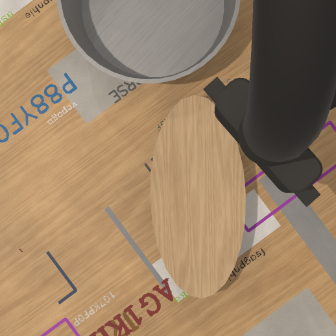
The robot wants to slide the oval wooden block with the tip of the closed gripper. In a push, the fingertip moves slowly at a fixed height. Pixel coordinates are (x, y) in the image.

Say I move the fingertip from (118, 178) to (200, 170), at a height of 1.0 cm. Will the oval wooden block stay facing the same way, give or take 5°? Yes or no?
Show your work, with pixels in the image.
In the image, it goes mostly right.
The center of mass is at (198, 196).
The push's line passes above the center of mass.
Pushing right, above the center of mass, turns it clockwise.
Answer: No
